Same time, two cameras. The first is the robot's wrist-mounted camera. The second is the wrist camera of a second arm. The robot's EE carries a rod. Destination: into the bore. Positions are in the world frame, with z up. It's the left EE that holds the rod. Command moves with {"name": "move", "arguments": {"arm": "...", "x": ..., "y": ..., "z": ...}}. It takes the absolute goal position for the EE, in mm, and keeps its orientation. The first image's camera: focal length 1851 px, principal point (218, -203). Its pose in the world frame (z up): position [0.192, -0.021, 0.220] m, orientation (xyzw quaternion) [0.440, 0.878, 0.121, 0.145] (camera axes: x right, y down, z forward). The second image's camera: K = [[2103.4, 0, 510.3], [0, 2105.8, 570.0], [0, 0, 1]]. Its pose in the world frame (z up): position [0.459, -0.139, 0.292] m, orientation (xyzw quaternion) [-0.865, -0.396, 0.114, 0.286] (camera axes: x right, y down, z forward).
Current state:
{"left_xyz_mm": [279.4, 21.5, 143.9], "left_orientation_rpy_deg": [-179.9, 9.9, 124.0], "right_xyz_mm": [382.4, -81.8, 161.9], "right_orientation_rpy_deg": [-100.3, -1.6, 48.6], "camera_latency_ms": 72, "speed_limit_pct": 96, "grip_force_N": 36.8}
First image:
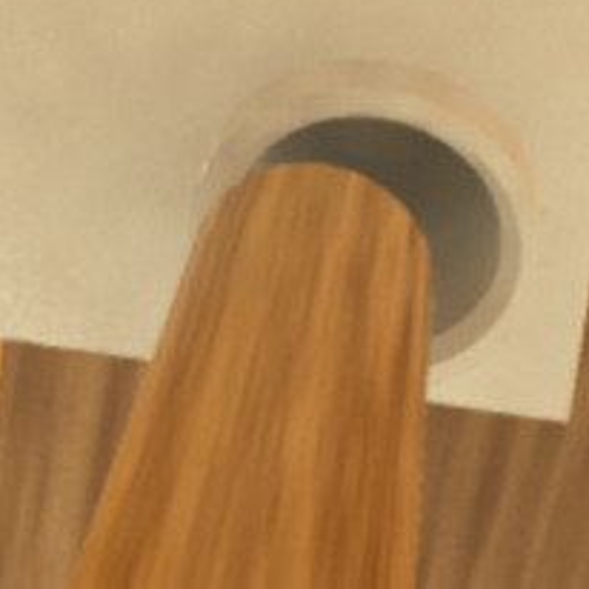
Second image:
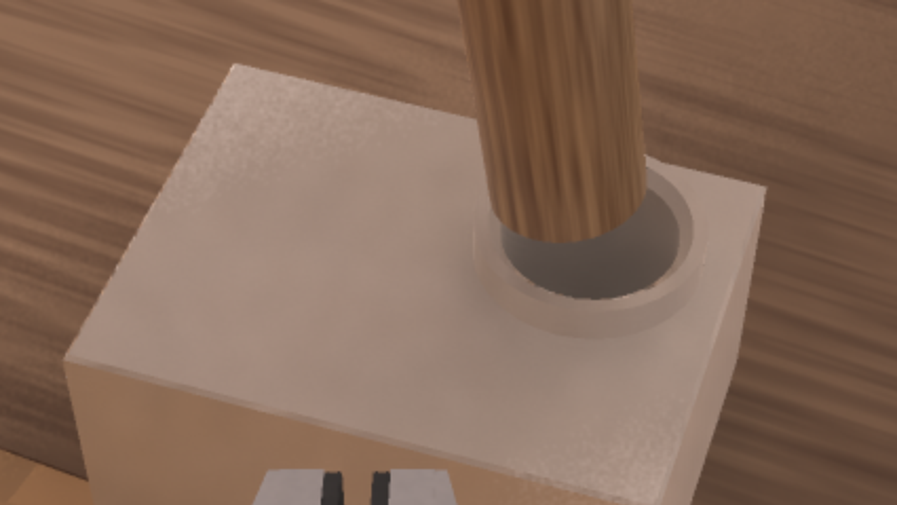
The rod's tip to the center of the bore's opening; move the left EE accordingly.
{"name": "move", "arguments": {"arm": "left", "x": 279.5, "y": 27.2, "z": 132.4}}
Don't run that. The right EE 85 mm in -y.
{"name": "move", "arguments": {"arm": "right", "x": 382.4, "y": -166.8, "z": 161.9}}
